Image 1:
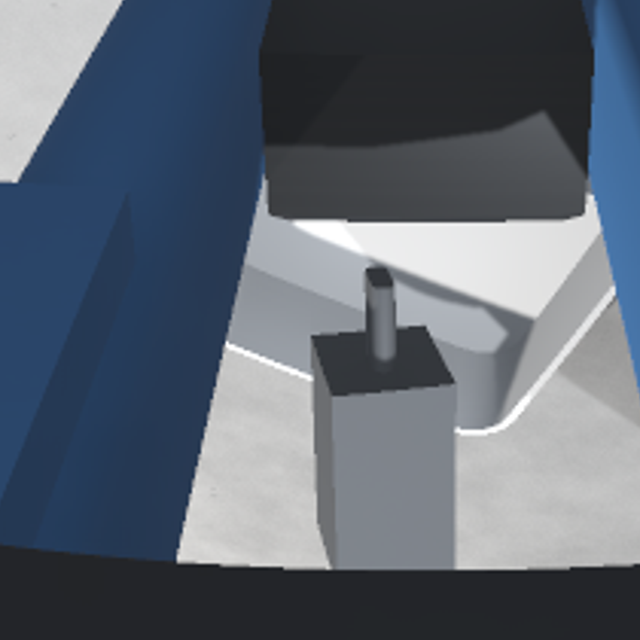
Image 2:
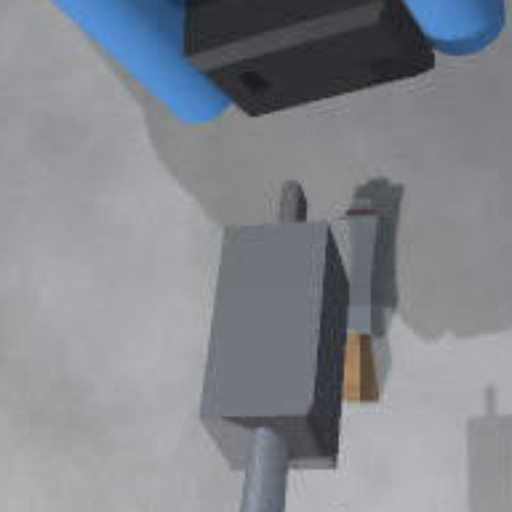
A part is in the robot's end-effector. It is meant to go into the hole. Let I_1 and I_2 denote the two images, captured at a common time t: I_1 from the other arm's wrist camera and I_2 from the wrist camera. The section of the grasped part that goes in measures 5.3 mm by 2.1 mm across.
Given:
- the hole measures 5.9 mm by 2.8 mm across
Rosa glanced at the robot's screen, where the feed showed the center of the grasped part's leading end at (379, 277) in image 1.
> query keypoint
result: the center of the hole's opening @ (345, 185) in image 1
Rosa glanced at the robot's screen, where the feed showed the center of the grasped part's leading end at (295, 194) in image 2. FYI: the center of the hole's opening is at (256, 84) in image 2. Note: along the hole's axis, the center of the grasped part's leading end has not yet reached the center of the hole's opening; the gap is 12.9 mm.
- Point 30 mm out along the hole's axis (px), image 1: (355, 444)
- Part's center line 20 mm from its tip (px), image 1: (382, 460)
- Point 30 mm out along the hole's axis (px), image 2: (257, 326)
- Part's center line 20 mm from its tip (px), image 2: (280, 346)
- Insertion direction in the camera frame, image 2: [0.02, -0.96, 0.30]
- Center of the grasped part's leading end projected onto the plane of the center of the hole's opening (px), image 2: (293, 96)
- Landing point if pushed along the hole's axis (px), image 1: (377, 157)
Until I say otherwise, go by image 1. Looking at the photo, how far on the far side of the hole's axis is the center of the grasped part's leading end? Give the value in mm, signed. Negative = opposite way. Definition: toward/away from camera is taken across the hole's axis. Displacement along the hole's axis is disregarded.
4.4
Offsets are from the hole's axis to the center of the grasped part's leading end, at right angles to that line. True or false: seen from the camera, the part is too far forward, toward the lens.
False
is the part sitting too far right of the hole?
yes
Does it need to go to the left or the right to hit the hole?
left
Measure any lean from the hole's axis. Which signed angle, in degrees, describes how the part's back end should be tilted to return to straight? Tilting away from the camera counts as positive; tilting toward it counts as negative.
+12°
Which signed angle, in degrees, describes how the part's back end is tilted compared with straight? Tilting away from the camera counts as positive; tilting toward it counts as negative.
-12°
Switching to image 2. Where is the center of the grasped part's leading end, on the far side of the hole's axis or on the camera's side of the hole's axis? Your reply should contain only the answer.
Far side
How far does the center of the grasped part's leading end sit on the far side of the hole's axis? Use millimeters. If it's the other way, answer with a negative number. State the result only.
2.9
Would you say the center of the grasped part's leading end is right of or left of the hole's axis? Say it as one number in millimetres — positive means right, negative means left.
4.2
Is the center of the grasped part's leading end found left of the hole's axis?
No
